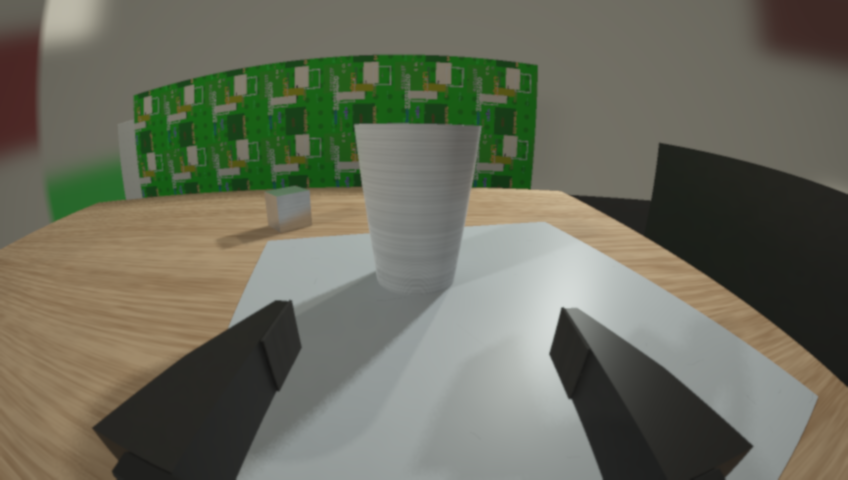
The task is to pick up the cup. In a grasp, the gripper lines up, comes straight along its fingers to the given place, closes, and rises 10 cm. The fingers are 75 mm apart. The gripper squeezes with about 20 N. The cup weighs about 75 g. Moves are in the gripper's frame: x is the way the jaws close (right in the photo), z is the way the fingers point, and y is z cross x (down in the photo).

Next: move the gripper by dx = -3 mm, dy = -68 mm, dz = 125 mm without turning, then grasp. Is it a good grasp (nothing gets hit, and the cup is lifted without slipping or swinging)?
No
